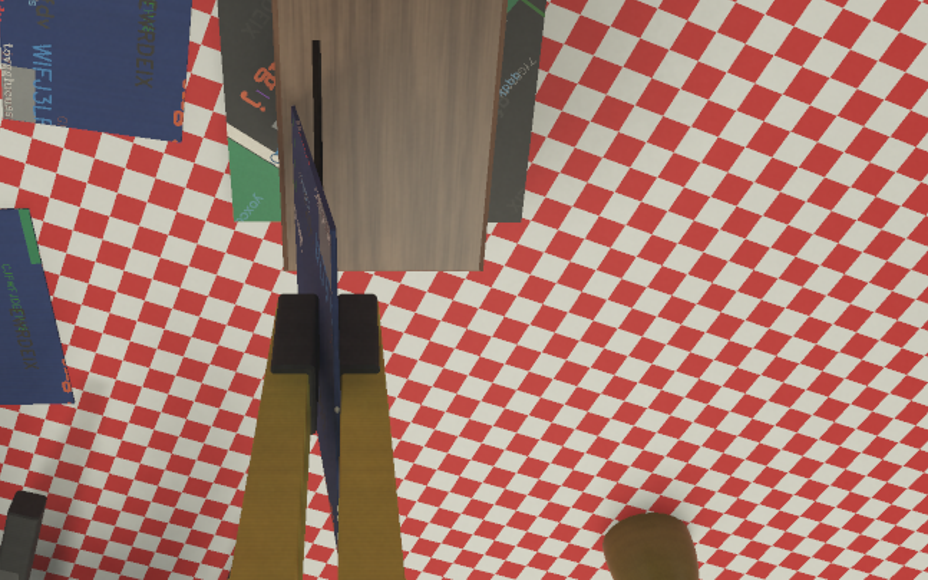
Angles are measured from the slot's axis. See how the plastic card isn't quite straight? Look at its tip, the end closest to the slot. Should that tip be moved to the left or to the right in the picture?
Right
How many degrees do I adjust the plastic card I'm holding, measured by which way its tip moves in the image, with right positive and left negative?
6.0°
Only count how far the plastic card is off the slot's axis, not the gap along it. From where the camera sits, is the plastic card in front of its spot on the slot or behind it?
behind
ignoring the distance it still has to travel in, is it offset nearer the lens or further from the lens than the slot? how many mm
further from the lens, 15 mm
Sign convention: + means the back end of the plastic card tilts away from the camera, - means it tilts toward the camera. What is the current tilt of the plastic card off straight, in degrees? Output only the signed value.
-15.9
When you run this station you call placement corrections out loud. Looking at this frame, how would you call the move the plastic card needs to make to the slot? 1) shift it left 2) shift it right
2
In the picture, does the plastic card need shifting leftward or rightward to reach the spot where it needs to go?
It needs shifting rightward.
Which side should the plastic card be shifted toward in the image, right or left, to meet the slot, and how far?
Right, 4 mm
